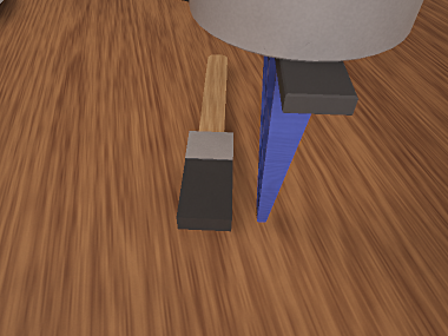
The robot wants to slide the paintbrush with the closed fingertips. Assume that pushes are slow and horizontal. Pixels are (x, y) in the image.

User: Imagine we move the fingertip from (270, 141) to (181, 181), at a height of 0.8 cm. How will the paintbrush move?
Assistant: It slides, and turns clockwise by about 20° (seen from above).

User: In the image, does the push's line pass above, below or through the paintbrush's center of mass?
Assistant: Below it

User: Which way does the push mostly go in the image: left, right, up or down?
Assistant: left
